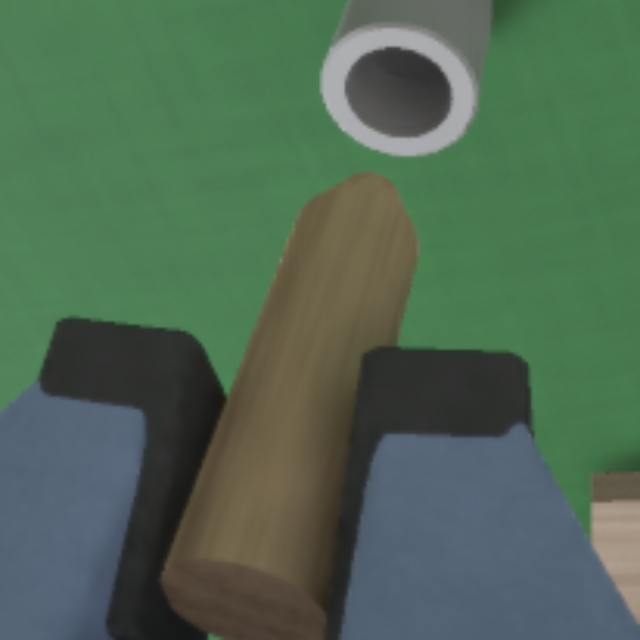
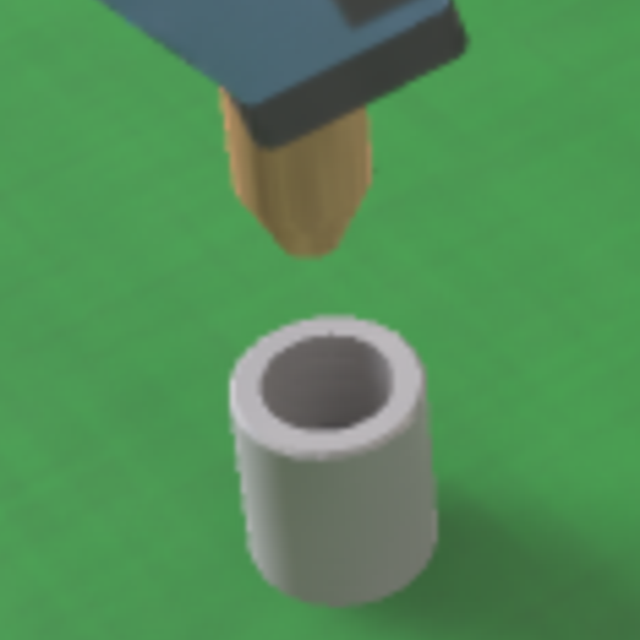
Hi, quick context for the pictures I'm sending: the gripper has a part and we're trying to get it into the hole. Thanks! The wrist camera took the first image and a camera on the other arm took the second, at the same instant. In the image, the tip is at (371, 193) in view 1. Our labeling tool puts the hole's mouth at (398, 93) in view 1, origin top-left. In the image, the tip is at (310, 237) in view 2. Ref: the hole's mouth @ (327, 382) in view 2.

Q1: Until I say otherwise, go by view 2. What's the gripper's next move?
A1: It's lined up and straight, so push it straight in.
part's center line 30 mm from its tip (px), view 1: (276, 497)
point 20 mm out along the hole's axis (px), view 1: (359, 240)
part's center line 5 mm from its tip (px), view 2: (303, 182)
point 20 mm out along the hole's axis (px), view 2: (305, 174)
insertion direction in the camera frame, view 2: [0.06, 0.76, 0.65]
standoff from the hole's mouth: 14.2 mm
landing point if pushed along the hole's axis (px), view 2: (326, 382)
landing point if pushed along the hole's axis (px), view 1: (397, 94)

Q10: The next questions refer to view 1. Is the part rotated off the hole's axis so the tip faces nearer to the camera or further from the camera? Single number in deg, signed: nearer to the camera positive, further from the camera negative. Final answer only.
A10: 1
